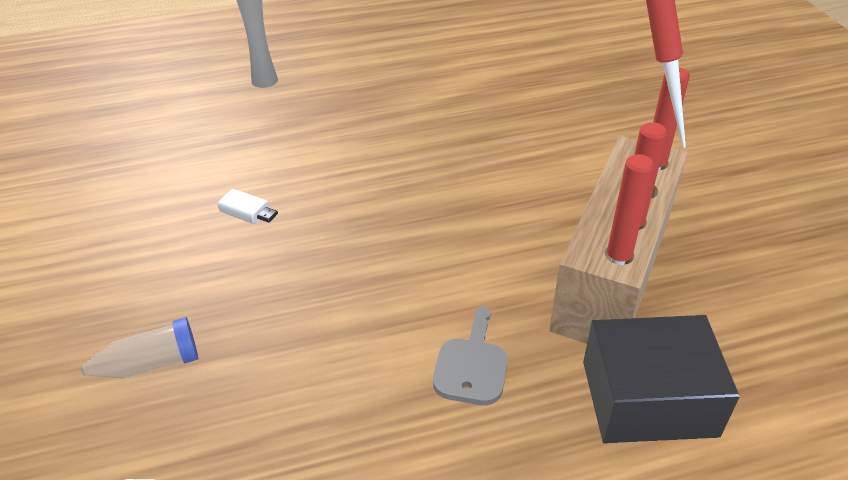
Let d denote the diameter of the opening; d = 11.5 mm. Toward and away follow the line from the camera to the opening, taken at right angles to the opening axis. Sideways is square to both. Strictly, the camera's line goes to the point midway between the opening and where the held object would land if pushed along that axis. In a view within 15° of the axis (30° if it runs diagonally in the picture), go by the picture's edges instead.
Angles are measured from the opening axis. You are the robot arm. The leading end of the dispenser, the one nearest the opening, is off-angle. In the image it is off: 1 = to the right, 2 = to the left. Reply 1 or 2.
1
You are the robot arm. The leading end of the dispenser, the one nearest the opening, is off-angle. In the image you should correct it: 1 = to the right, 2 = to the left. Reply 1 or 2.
2
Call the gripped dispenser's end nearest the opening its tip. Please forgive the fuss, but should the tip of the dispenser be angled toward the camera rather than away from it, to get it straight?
No
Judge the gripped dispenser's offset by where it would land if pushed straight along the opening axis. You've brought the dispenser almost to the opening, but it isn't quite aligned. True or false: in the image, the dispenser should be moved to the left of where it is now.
True
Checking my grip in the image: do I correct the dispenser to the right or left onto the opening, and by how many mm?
Left, 10.9 mm
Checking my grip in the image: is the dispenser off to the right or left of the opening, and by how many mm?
Right, 10.9 mm
